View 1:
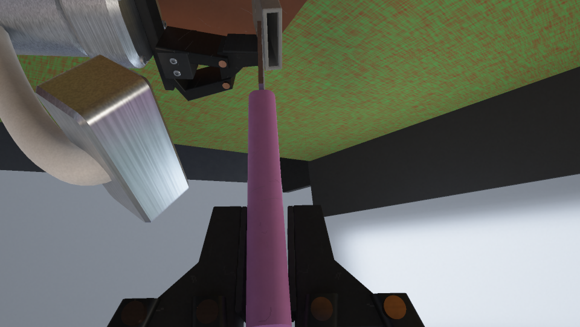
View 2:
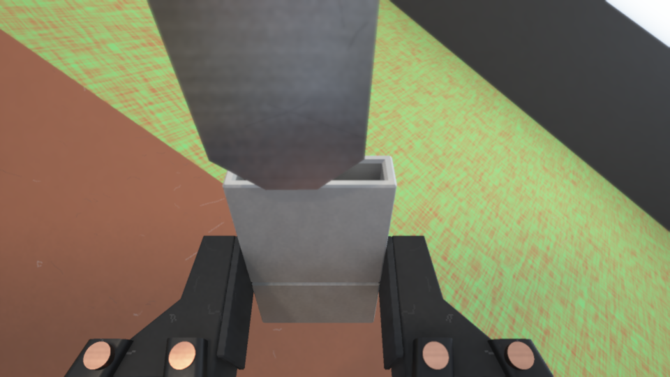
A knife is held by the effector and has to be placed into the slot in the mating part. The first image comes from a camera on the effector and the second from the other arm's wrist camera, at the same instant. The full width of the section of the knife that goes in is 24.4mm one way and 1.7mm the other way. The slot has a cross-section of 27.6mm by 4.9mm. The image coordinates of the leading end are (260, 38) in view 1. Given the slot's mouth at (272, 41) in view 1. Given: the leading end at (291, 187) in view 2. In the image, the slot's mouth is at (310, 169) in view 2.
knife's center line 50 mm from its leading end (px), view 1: (262, 107)
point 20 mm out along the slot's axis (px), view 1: (279, 65)
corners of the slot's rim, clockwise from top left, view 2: (239, 161), (382, 161), (384, 178), (234, 178)
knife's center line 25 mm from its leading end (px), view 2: (273, 58)
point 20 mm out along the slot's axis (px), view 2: (304, 69)
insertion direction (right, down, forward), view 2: [0.00, 0.71, 0.70]
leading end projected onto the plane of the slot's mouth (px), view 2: (292, 191)
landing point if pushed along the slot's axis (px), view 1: (260, 37)
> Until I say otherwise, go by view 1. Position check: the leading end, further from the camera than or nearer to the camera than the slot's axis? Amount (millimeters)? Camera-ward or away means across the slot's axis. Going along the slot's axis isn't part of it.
nearer, 4.2 mm
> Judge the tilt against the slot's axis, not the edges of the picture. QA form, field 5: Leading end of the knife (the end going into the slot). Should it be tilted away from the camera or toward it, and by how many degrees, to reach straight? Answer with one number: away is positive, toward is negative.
-2°
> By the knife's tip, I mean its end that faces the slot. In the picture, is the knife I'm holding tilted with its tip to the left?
No
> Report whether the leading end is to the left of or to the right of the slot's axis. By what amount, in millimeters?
left, 5.2 mm
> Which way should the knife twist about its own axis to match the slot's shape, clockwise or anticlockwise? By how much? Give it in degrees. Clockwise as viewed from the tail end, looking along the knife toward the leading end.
clockwise, 1 degree
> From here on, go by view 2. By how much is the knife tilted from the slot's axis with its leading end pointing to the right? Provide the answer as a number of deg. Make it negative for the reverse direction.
1
